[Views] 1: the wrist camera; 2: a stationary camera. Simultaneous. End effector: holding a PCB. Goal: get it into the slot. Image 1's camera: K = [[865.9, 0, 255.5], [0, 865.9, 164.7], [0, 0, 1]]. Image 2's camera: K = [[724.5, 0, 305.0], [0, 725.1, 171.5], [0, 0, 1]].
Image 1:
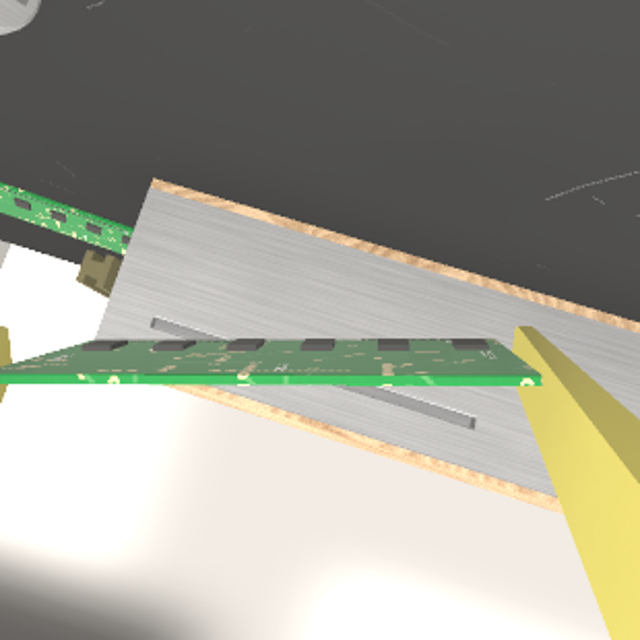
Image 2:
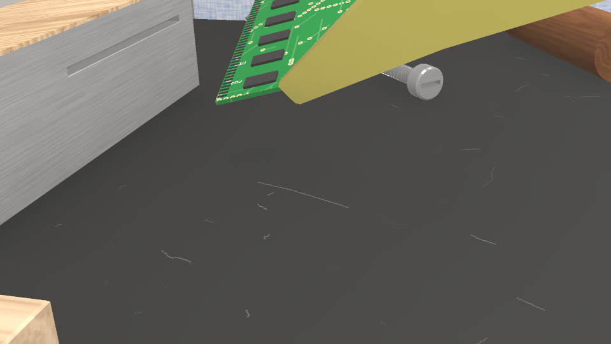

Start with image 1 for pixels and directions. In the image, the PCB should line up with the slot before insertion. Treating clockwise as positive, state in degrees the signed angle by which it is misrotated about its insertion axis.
-17°
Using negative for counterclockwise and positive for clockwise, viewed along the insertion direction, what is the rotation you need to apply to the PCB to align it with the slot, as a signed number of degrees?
+17°
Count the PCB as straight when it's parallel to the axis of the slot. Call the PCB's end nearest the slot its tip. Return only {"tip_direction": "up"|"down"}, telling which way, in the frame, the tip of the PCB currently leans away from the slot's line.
{"tip_direction": "up"}
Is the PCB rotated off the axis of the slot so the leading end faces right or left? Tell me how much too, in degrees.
Right, 8°
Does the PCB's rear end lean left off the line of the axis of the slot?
Yes
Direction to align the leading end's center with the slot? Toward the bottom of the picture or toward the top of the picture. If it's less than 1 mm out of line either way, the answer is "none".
Down
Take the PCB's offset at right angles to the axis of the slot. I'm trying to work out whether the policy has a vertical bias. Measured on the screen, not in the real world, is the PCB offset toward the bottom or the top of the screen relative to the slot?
Top
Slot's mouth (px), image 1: (310, 371)
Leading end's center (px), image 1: (287, 343)
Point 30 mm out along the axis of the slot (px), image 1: (317, 359)
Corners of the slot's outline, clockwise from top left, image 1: (156, 317), (473, 416), (470, 428), (153, 327)
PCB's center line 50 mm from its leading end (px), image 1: (250, 376)
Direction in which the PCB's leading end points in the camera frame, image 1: [0.15, 0.10, 0.98]
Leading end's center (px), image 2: (240, 39)
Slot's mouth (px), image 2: (131, 41)
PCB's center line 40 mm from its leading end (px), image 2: (340, 14)
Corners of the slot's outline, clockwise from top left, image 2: (68, 67), (178, 14), (179, 21), (70, 75)
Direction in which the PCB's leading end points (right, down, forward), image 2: [-0.93, 0.17, 0.31]
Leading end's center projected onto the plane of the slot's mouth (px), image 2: (140, 36)
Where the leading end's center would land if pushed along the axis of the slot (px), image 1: (282, 363)
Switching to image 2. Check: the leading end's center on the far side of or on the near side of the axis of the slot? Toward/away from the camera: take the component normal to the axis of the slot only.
Far side
